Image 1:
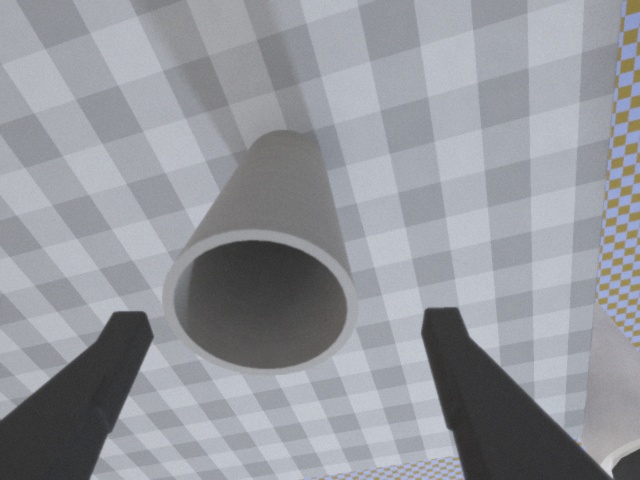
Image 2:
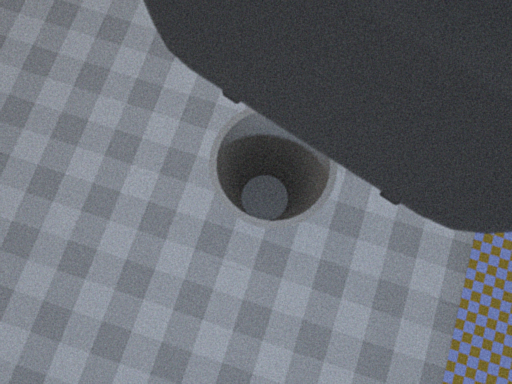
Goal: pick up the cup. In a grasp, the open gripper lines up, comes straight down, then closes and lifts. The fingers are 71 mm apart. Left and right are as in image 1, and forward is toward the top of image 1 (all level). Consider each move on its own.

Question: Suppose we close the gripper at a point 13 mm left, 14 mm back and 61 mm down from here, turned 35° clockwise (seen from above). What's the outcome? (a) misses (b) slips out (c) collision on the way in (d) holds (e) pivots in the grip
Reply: d

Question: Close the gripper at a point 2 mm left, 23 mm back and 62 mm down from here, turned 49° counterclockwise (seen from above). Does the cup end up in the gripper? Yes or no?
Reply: Yes

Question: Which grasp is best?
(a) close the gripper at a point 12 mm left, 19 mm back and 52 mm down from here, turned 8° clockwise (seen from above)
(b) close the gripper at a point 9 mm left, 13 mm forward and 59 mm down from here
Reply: (a)

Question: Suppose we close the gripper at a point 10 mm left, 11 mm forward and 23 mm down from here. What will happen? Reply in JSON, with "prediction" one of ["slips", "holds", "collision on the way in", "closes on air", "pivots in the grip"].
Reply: {"prediction": "slips"}

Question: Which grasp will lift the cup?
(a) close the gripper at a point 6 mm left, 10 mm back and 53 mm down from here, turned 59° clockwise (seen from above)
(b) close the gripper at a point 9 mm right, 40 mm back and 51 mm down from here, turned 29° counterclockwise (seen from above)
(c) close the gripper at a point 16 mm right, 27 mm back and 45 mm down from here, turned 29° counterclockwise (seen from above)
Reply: (a)

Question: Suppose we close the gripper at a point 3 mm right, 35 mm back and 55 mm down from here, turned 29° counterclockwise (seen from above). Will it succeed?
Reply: No

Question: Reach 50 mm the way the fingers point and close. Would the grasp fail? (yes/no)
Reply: yes

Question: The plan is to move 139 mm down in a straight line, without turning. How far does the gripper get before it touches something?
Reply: About 19 mm
